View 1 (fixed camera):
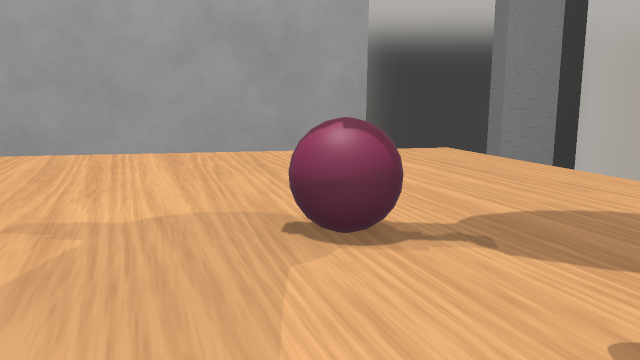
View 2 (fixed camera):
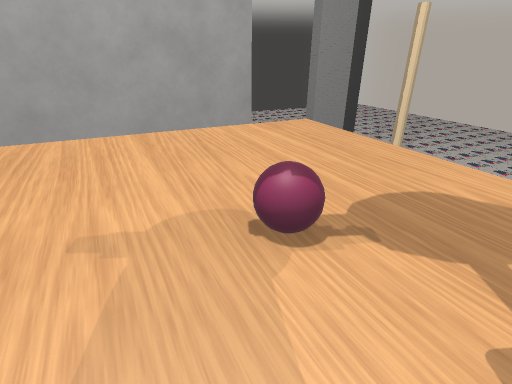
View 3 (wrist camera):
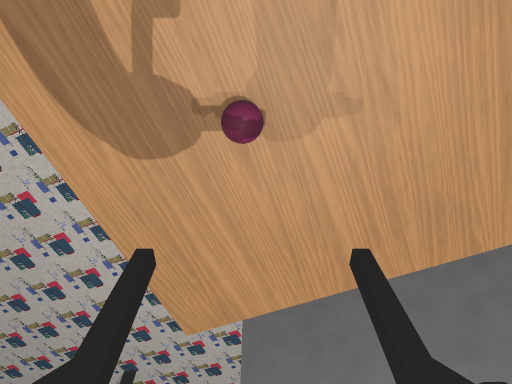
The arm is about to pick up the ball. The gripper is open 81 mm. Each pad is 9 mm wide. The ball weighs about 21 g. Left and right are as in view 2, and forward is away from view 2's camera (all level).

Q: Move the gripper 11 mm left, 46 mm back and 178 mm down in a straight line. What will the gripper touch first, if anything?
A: Nothing
